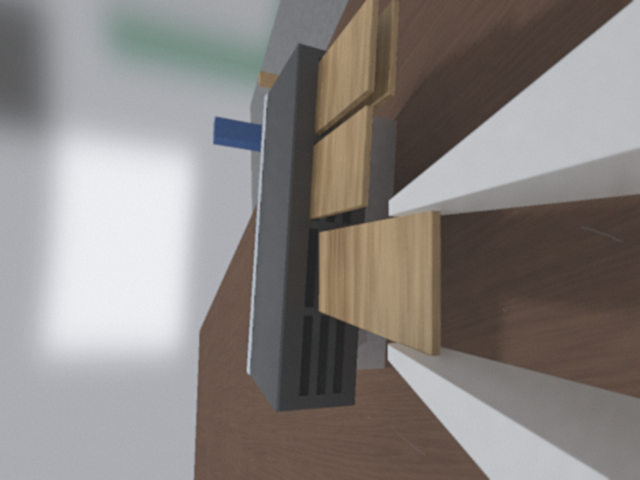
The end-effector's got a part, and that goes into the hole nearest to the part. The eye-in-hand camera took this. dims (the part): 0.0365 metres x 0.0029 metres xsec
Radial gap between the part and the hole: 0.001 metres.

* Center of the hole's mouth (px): (311, 267)
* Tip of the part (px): (322, 271)
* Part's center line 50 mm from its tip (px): (371, 276)
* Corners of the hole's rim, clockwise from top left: (309, 228), (318, 228), (313, 307), (304, 307)
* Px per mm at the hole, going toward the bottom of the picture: 2.1
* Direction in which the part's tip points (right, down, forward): [-0.31, 0.02, 0.95]
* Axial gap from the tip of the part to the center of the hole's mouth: 8.6 mm
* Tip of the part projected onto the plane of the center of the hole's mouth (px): (315, 270)
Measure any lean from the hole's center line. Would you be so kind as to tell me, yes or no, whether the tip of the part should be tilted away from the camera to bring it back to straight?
No
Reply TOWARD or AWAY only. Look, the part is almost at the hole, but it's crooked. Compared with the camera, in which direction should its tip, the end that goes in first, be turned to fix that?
TOWARD
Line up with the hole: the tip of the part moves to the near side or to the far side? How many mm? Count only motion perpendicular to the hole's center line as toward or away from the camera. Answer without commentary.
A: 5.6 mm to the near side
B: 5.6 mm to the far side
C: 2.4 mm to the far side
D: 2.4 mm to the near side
D
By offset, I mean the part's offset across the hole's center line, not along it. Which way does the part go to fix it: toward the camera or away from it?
Toward the camera, 2.4 mm.
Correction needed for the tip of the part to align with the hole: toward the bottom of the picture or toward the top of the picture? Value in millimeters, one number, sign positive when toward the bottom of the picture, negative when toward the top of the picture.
-1.3
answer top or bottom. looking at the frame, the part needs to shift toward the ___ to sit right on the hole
top
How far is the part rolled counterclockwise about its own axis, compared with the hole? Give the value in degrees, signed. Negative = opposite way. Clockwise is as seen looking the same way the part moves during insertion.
+3
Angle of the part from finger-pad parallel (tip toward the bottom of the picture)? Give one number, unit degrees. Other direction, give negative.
+1
